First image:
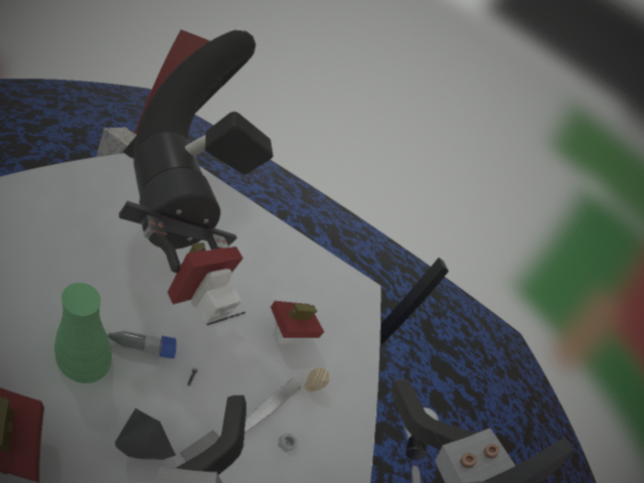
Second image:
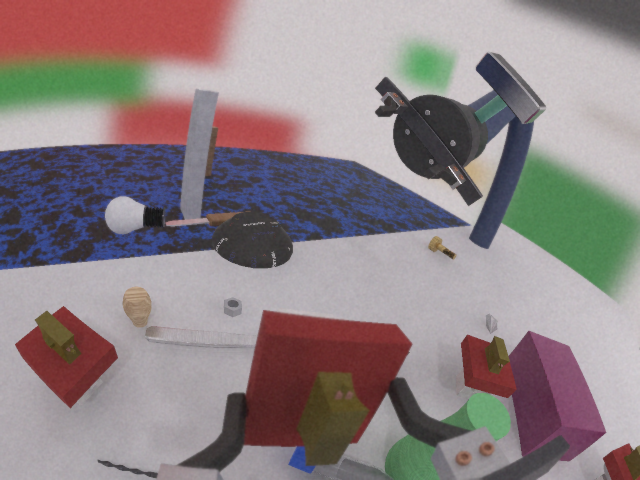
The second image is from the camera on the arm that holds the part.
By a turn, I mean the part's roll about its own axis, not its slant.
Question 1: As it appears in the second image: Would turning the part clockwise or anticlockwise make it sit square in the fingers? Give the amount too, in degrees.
17° anticlockwise

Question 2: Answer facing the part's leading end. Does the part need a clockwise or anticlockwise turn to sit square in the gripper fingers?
Clockwise

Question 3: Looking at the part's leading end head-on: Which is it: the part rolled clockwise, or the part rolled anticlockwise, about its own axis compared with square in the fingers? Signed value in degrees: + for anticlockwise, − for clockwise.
17
